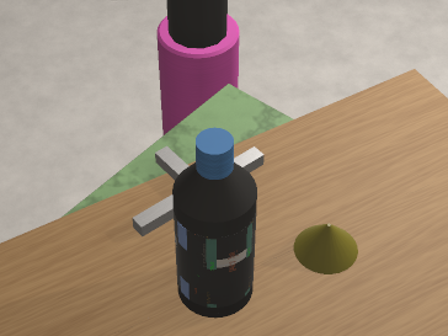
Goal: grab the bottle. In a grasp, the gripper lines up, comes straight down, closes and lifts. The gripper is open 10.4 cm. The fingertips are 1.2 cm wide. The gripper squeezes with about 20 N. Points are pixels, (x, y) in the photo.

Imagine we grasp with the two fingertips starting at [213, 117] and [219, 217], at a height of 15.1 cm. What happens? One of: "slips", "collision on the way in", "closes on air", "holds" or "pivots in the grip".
holds
